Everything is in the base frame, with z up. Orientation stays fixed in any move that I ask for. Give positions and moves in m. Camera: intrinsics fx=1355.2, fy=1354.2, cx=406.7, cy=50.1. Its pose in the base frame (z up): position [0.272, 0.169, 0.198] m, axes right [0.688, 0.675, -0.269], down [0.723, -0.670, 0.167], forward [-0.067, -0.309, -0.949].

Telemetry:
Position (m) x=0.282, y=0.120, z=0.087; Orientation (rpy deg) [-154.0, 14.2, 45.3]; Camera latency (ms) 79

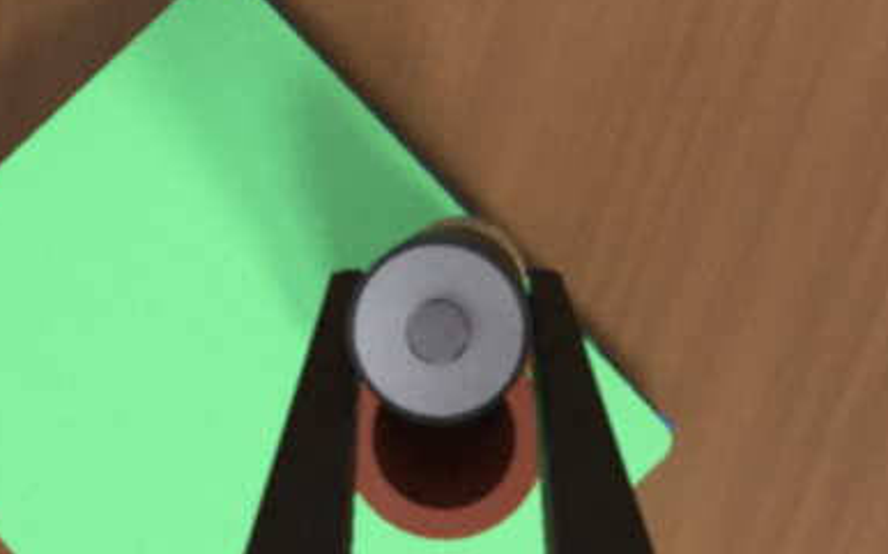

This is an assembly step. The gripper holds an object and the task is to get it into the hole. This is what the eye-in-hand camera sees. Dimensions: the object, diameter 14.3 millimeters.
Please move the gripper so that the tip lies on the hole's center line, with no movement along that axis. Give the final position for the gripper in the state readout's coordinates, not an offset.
x=0.294, y=0.107, z=0.092
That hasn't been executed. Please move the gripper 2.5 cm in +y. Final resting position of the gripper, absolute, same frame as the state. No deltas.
x=0.282, y=0.145, z=0.087
